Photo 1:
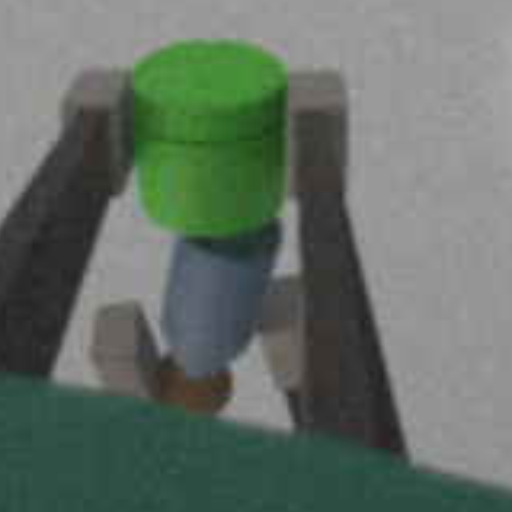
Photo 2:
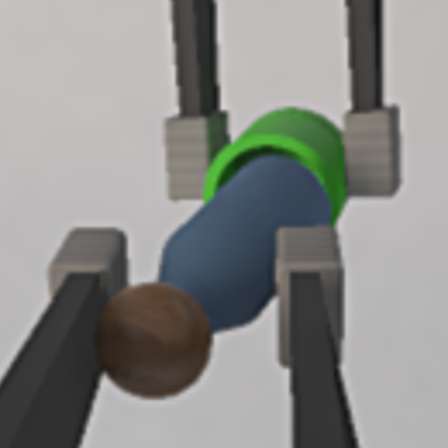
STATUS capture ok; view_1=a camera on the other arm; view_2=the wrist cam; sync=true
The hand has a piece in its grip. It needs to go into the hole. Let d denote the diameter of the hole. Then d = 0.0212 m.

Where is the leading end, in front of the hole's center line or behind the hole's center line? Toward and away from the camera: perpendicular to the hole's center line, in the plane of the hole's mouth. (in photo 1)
in front
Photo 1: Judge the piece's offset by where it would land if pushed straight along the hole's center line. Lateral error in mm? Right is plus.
3.3 mm
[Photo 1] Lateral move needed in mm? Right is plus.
-3.3 mm
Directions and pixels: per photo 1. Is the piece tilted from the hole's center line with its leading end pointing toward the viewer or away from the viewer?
toward
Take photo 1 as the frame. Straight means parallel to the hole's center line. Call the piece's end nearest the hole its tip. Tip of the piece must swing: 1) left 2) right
1
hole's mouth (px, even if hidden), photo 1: [212, 194]
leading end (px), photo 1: [232, 223]
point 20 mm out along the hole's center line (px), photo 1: [215, 284]
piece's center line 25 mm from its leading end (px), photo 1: [209, 315]
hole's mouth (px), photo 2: [270, 201]
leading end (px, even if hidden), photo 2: [282, 203]
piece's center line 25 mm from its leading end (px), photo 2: [221, 269]
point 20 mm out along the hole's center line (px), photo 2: [244, 237]
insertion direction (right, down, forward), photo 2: [0.21, -0.20, 0.96]
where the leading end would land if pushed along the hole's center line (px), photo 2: [288, 195]
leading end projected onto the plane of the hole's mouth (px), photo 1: [231, 198]
